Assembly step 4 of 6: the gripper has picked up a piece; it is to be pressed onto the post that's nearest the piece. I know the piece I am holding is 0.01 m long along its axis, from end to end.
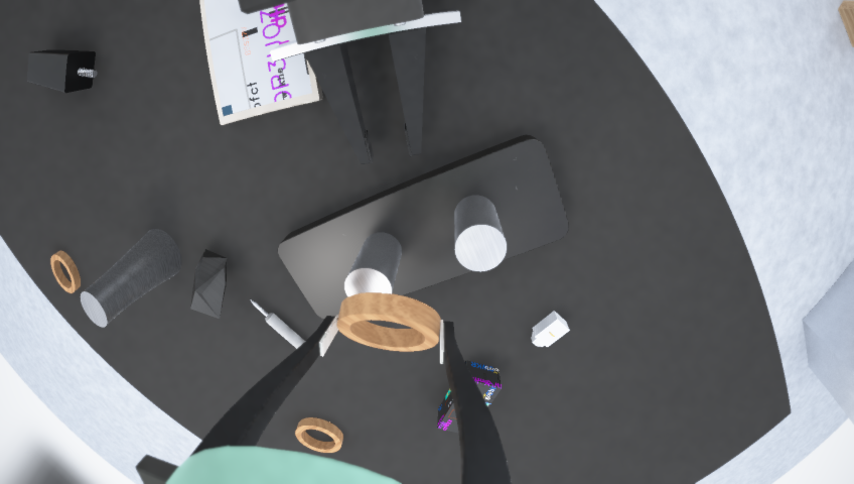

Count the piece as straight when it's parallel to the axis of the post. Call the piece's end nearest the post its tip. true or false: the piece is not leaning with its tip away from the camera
true

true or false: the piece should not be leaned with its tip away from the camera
false

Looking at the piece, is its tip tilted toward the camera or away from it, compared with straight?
toward

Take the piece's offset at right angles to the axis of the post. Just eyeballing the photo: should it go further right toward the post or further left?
It should go further left.

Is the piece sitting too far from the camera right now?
Yes

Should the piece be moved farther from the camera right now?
No

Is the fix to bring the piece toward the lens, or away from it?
Toward the lens, 2.1 mm.
